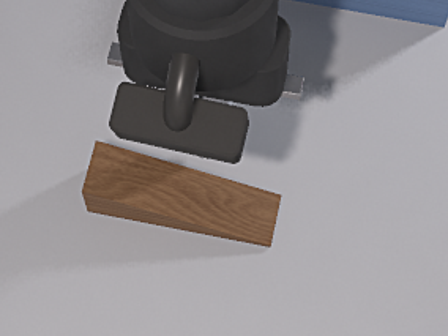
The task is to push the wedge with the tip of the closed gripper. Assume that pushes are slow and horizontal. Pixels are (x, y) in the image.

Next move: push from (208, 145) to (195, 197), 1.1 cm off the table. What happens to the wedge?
It slides, and turns clockwise by about 25° (seen from above).
